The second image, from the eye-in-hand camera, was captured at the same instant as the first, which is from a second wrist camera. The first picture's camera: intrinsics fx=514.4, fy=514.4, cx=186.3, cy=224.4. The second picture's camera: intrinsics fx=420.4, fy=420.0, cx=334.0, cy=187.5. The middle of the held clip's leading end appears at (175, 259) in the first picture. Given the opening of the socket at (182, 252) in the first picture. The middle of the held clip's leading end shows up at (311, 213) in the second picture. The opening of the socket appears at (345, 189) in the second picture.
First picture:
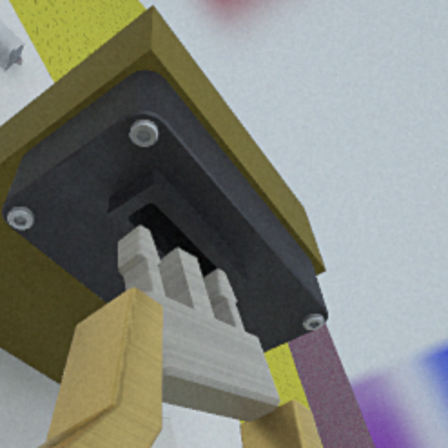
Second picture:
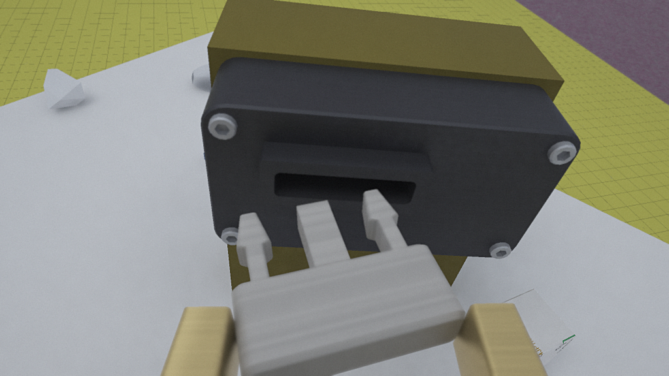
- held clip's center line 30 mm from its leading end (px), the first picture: (208, 383)
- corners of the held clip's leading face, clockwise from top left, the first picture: (116, 243), (139, 225), (226, 273), (204, 287)
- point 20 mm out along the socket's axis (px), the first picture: (184, 311)
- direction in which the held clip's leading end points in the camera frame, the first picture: [-0.22, -0.74, 0.63]
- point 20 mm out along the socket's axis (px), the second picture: (348, 254)
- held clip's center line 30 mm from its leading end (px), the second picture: (353, 336)
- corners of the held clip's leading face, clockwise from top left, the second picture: (239, 215), (378, 189), (375, 211), (244, 237)
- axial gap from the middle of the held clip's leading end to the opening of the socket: 12.2 mm
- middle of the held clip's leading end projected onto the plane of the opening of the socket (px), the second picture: (312, 175)
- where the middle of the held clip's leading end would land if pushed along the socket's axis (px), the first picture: (174, 225)
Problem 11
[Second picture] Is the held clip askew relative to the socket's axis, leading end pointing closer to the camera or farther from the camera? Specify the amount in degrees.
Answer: farther, 1.4°
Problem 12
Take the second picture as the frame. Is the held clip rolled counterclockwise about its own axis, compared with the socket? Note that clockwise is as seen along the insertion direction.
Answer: yes
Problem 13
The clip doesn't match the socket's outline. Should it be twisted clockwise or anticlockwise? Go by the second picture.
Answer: clockwise
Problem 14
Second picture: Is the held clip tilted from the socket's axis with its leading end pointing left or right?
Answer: left
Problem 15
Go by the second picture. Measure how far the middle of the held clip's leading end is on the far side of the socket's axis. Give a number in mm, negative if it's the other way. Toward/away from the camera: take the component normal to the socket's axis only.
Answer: -4.8
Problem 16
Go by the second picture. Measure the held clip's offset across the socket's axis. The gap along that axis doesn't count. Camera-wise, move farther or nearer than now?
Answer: Farther
